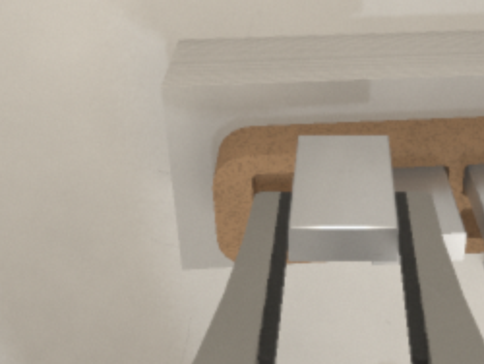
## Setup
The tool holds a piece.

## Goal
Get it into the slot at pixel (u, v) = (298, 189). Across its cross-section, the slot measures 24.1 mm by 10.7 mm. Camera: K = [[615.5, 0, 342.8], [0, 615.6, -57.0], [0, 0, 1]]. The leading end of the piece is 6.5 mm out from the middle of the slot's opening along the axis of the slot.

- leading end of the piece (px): (343, 149)
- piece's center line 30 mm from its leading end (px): (343, 245)
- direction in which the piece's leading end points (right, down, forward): [0.00, -0.32, 0.95]
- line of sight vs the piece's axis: 37°
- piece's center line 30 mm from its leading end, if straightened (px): (353, 248)
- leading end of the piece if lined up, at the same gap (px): (298, 207)
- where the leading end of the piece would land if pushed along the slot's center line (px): (341, 133)

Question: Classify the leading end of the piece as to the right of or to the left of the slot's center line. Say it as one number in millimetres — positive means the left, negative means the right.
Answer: -11.8

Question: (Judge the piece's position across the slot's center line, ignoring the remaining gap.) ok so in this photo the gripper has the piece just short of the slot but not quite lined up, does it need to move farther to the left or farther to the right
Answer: farther to the left

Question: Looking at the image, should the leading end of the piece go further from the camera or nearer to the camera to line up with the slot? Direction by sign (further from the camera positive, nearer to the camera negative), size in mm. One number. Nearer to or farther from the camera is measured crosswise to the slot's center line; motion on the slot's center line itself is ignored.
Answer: 16.7

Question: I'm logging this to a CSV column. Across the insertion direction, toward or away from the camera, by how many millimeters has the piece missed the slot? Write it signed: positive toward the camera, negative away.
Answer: 16.7

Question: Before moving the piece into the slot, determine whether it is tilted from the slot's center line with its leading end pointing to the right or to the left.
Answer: right

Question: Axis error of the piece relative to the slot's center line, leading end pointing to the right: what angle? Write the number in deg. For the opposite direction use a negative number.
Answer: 4
